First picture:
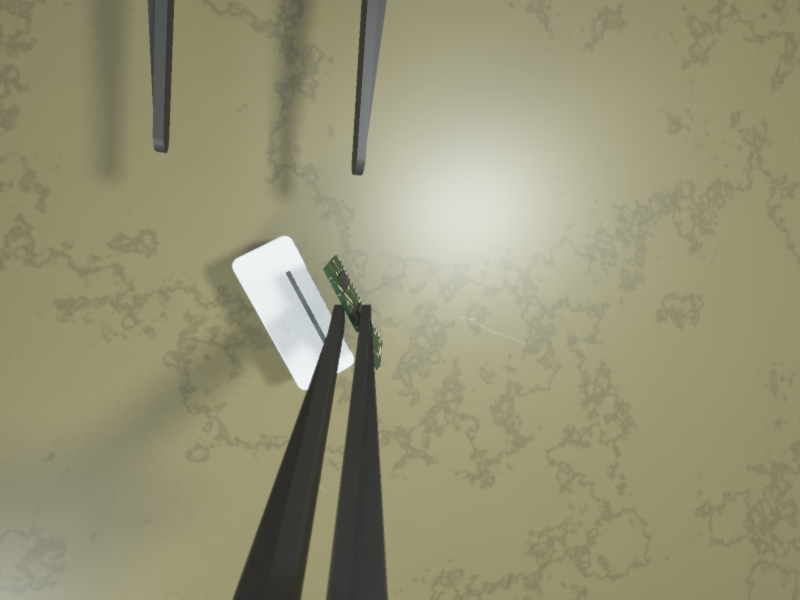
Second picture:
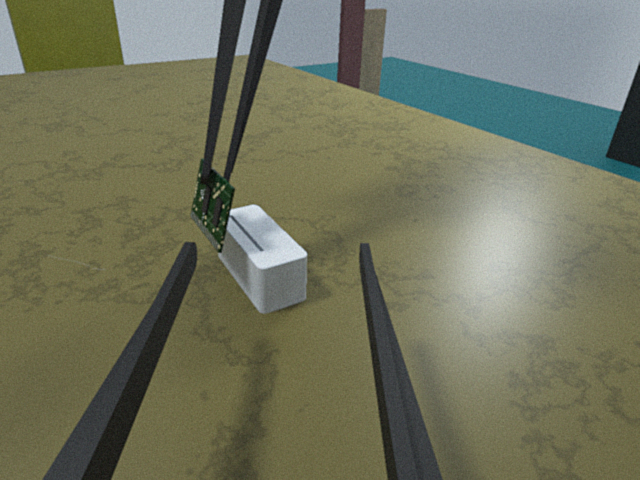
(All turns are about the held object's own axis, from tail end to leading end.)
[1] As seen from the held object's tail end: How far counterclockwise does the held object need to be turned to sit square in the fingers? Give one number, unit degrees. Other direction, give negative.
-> -26

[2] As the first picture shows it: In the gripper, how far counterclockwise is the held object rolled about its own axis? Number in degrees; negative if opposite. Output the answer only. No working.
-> 26

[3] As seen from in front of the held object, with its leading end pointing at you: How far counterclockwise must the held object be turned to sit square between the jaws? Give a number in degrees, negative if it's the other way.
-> 26

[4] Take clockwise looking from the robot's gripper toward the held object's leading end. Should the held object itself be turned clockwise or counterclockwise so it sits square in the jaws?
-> Clockwise
